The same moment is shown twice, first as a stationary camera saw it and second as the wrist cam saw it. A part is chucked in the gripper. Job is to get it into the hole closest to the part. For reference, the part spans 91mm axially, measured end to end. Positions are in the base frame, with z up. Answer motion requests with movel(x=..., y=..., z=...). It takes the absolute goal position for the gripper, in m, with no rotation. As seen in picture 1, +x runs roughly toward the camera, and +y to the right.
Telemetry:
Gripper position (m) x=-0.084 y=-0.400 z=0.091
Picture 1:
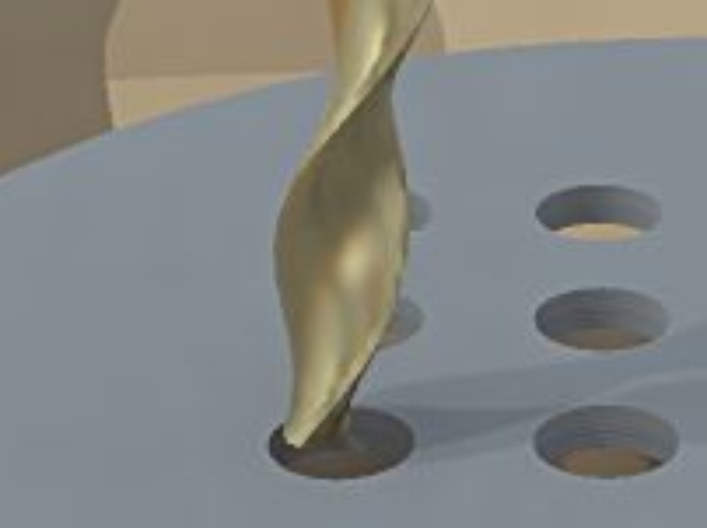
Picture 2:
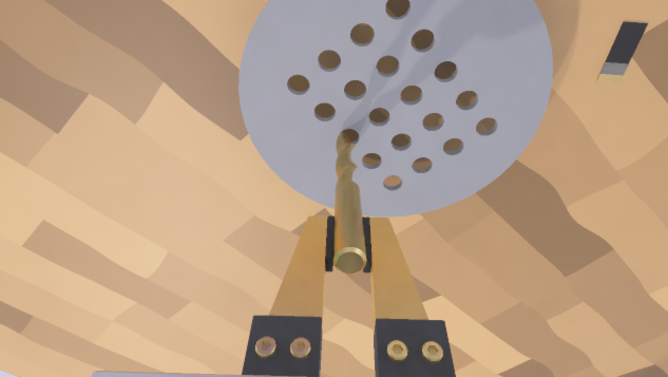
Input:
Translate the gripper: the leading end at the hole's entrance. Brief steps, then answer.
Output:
Now at x=-0.084 y=-0.400 z=0.091
Move by x=0.001 y=0.002 z=-0.001
x: -0.084 + 0.001 = -0.083
y: -0.400 + 0.002 = -0.398
z: 0.091 - 0.001 = 0.090
=> movel(x=-0.083, y=-0.398, z=0.090)
